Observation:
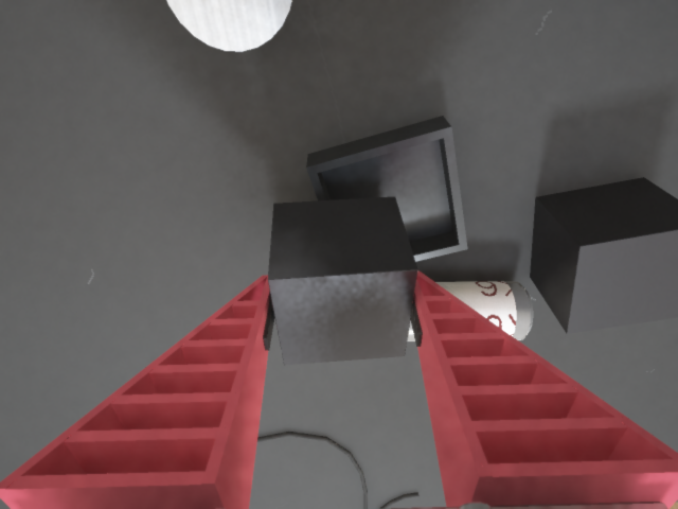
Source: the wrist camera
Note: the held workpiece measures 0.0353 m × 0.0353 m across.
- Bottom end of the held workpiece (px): (336, 245)
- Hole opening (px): (392, 211)
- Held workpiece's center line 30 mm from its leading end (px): (343, 319)
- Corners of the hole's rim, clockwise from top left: (317, 173), (443, 137), (459, 244), (350, 270)
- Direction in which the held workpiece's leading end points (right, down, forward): [-0.07, -0.67, 0.74]
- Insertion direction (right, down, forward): [-0.01, -0.56, 0.83]
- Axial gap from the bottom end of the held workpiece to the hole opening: 5.9 mm
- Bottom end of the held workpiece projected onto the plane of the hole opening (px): (336, 236)
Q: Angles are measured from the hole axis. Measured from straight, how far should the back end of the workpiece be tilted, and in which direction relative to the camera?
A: 8°, toward the camera
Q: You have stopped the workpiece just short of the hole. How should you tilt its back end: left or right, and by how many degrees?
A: Left, 2°
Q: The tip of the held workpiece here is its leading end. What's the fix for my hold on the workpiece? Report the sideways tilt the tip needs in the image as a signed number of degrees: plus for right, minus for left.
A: 2°
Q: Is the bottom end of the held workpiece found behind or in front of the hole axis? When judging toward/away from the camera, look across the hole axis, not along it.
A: Behind
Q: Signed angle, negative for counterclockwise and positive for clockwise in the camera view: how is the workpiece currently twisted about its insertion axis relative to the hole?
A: 15°
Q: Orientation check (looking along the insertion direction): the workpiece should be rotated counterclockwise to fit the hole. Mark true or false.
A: True
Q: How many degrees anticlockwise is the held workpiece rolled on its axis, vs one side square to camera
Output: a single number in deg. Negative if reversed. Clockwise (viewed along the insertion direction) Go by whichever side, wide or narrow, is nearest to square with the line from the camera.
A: -3
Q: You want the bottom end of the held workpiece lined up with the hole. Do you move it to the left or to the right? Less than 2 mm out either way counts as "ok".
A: Right
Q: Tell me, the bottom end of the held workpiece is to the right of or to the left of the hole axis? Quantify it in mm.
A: Left, 19.1 mm
